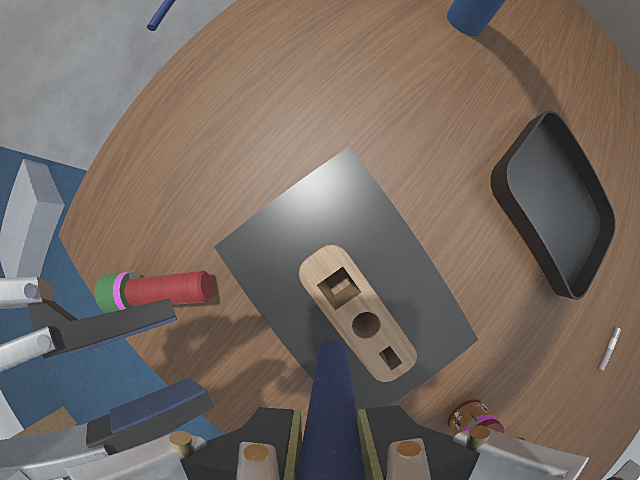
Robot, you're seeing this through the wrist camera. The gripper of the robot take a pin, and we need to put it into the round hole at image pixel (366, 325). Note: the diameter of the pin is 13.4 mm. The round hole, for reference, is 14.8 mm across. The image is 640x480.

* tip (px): (333, 353)
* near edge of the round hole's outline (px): (364, 312)
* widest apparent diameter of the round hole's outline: 28 px
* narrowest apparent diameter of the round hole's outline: 26 px
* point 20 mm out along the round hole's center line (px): (371, 339)
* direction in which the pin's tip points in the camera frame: [0.05, 0.06, 1.00]
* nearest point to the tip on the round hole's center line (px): (372, 340)
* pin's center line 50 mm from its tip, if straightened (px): (332, 423)
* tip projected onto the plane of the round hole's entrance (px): (333, 336)
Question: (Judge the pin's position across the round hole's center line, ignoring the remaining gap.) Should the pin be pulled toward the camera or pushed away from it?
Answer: pulled
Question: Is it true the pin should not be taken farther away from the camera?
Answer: Yes
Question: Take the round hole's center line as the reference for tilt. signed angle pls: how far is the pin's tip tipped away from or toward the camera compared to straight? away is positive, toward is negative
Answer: +3°
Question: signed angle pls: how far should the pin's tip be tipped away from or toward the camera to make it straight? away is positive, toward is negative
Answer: -3°
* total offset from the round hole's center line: 18 mm
